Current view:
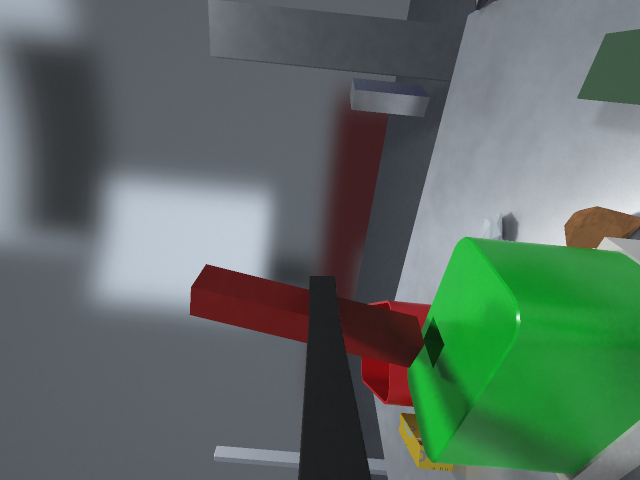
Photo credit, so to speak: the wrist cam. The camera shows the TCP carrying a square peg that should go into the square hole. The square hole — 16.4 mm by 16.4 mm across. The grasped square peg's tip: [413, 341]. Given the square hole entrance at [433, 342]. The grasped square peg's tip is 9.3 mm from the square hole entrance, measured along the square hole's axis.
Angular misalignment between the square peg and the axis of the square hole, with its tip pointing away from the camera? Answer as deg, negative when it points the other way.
+4
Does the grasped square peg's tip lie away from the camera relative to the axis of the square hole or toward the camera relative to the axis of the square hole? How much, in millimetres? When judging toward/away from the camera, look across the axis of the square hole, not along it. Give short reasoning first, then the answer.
Tip at [413, 341], square hole at [433, 342]
Gap along the axis ≈ 9.3 mm
Pushed straight in, it lands at [433, 343]
Its miss has a component of 0.6 px toward the camera
Scale that way ≈ 0.91 px/mm
Offset = 0.6 / 0.91 = 0.7 mm
Final answer: Toward, 0.7 mm
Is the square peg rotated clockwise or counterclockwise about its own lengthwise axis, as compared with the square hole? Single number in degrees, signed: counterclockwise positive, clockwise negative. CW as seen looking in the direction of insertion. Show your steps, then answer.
Across its tip, its midline runs from [406, 353] to [420, 329]
Matched to the square hole, that would run from [406, 352] to [420, 330]
So it's rolled about 1° counterclockwise
Final answer: +1
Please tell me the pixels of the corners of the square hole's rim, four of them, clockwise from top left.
[433, 316], [444, 344], [433, 368], [423, 339]
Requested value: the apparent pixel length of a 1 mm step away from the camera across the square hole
0.9
